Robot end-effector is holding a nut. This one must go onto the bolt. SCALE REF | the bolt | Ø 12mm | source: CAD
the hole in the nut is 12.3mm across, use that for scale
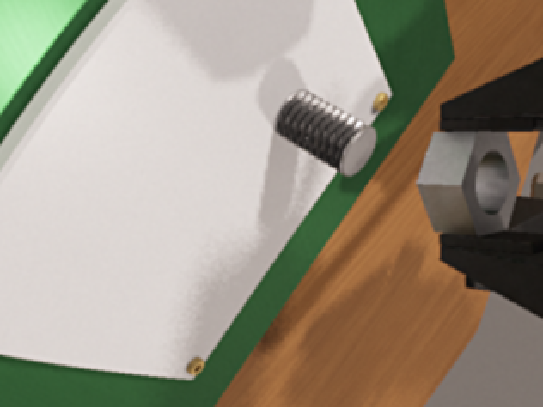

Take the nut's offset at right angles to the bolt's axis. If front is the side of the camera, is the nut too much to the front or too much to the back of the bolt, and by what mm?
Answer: Too much to the back, 3 mm.
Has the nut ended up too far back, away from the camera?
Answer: Yes
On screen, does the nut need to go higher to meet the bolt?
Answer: No
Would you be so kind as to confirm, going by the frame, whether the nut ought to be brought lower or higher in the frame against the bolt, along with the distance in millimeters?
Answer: Lower, 4 mm
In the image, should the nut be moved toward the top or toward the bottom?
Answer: Bottom
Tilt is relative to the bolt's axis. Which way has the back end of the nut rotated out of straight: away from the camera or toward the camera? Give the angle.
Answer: Toward the camera, 23°
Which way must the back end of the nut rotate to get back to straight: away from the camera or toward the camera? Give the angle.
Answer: Away from the camera, 23°
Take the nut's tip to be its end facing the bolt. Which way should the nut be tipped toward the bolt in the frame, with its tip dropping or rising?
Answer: rising
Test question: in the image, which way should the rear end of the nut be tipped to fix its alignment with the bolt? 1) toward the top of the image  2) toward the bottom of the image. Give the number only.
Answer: 2
